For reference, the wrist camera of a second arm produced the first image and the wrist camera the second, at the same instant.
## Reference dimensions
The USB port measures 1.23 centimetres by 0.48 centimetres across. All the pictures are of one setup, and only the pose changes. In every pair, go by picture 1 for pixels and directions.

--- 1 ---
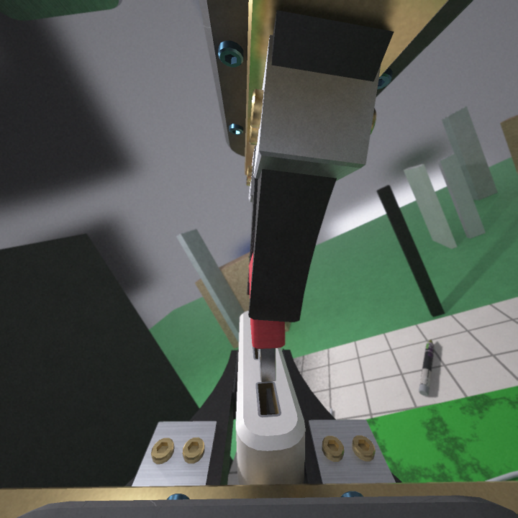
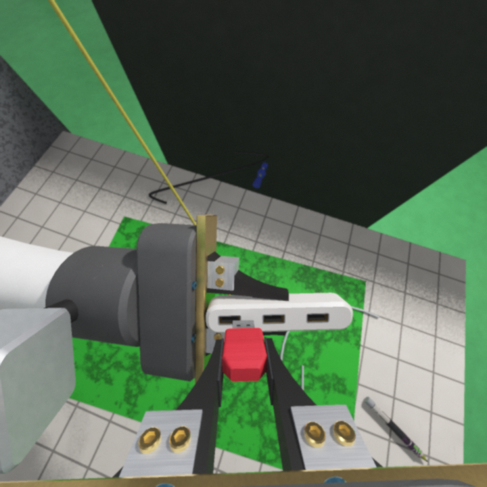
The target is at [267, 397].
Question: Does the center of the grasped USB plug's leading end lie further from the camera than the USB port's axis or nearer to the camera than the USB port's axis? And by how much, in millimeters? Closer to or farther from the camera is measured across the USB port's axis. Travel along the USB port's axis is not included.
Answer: 8 mm further
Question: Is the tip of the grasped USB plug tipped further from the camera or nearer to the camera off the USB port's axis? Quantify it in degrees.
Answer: 0.0°
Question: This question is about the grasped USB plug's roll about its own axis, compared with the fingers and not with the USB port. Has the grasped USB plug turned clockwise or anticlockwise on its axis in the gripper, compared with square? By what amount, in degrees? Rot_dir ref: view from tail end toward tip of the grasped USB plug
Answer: 0.0°

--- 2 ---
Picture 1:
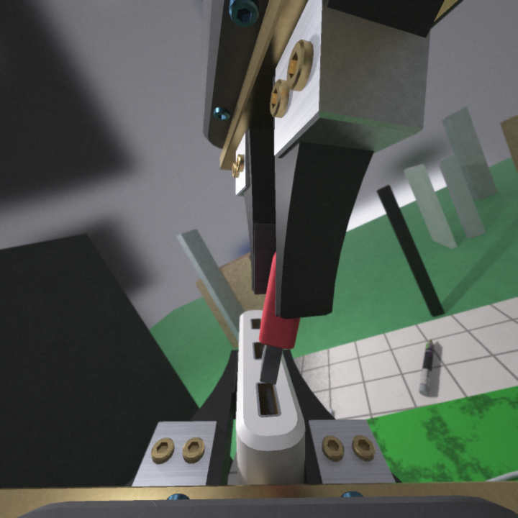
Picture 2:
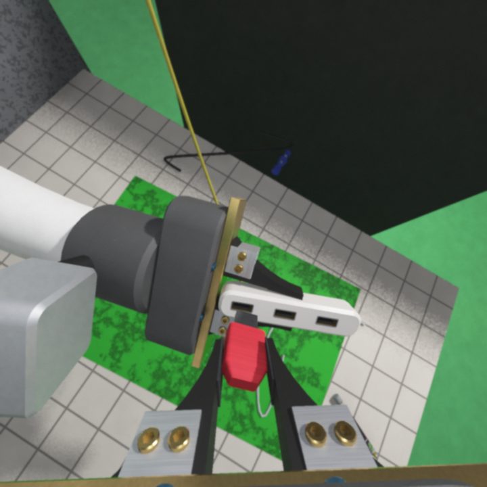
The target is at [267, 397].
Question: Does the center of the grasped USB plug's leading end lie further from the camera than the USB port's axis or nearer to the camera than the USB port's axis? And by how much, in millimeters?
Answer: 3 mm further
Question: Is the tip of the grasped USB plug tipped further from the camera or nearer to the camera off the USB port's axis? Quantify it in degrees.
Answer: 0.8° nearer
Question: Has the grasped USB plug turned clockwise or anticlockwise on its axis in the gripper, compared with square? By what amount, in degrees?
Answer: 18.7° clockwise

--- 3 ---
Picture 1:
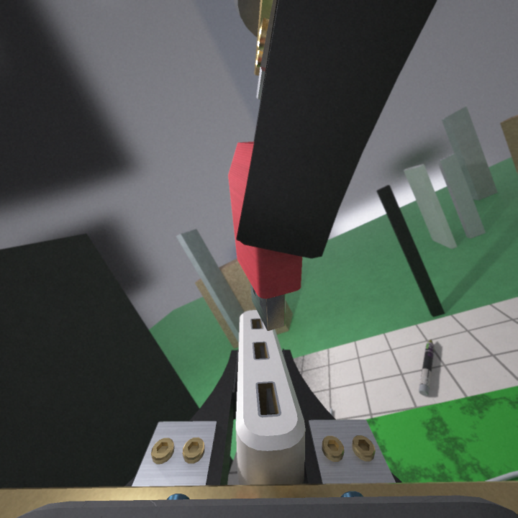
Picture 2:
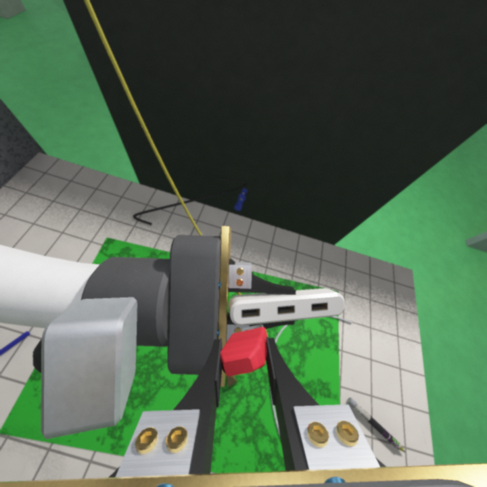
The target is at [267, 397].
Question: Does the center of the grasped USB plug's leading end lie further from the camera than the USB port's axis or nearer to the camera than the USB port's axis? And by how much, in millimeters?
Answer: 4 mm nearer
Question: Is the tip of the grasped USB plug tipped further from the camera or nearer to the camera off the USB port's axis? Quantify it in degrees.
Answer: 21.9° further
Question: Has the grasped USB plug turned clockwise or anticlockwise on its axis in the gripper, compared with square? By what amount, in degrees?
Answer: 15.2° anticlockwise

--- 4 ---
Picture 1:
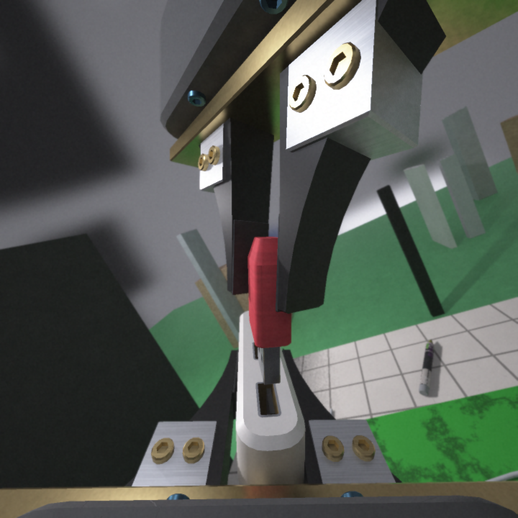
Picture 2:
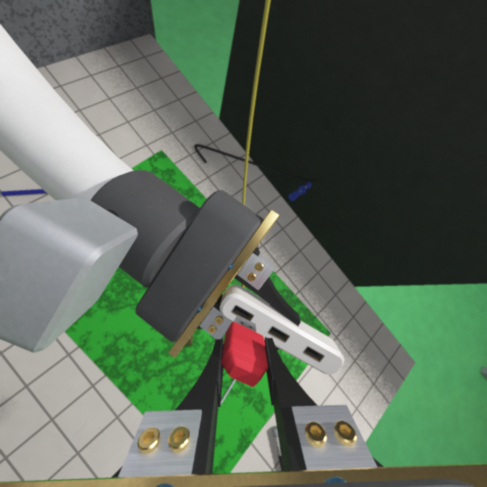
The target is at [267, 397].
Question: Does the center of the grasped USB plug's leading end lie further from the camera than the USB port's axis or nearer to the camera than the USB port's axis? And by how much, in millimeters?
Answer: 2 mm further
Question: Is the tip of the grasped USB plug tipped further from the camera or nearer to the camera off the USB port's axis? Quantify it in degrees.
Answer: 0.0°
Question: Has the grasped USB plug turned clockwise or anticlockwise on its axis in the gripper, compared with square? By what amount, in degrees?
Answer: 28.7° clockwise

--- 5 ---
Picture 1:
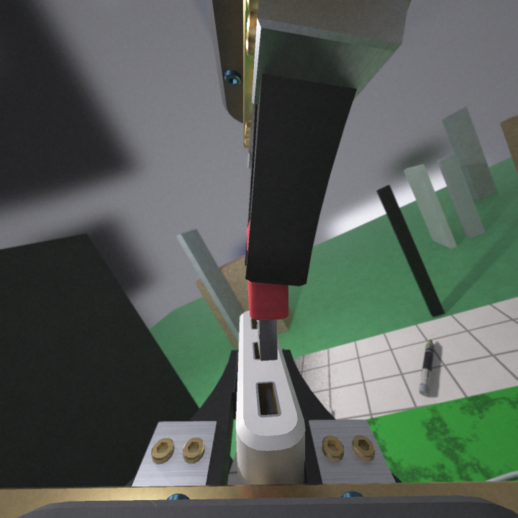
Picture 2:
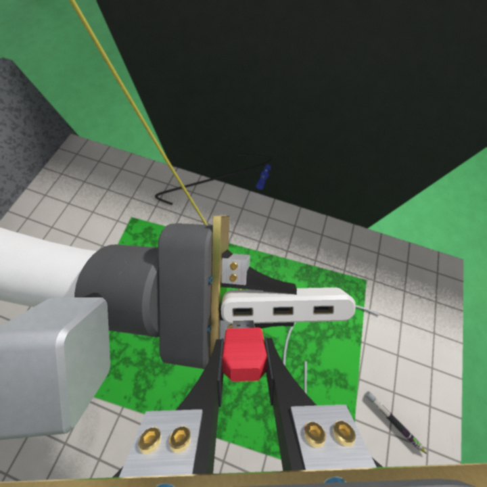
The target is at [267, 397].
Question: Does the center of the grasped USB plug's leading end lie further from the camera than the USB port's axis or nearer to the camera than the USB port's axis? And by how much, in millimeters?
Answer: 0 mm
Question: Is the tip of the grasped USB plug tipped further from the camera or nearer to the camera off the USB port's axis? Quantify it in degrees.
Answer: 0.0°
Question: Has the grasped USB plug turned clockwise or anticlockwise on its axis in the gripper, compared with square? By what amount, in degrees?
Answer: 0.0°

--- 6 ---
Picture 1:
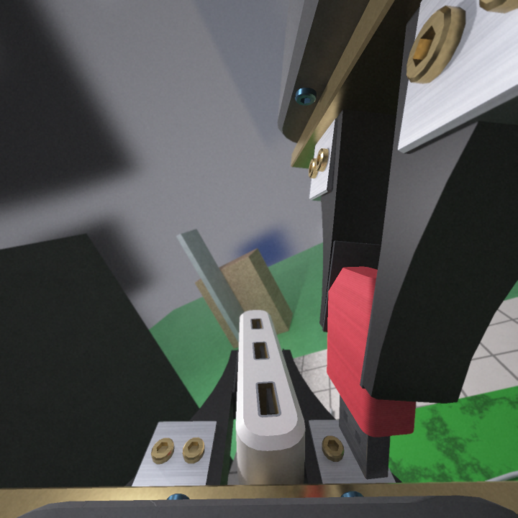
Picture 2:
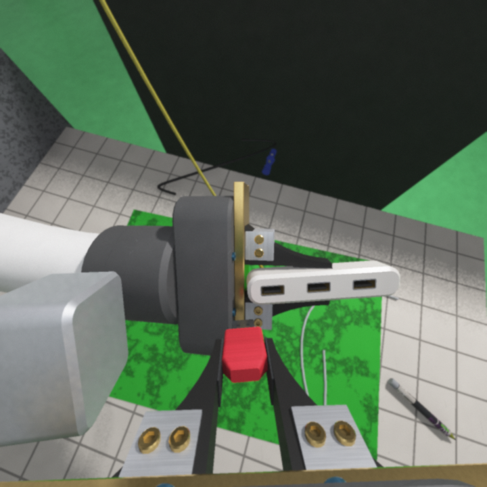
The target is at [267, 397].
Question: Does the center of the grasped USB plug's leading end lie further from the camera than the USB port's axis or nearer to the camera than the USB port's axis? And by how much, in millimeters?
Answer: 12 mm nearer
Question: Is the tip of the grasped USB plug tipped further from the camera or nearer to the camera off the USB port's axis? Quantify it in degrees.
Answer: 0.1° nearer
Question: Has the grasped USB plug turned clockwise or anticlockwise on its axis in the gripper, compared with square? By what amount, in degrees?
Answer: 3.5° anticlockwise
